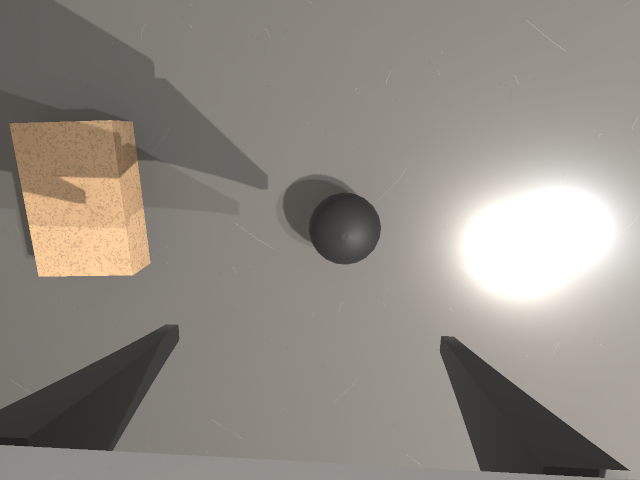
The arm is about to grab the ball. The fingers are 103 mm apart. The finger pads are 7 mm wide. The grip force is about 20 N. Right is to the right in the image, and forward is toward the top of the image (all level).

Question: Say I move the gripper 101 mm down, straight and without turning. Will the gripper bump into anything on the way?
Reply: No

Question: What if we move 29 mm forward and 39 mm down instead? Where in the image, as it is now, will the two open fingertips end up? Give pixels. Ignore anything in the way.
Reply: (204, 239) and (425, 246)

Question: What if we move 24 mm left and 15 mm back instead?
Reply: (123, 363) and (376, 375)

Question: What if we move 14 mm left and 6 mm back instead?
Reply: (147, 344) and (404, 356)

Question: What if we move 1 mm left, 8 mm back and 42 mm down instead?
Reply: (208, 308) and (417, 316)

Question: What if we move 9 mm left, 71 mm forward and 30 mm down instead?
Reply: (171, 147) and (414, 153)

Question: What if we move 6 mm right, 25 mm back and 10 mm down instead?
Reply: (205, 374) and (444, 385)

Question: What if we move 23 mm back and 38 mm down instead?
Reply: (210, 341) and (419, 350)

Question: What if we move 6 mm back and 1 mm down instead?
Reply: (180, 344) and (439, 356)
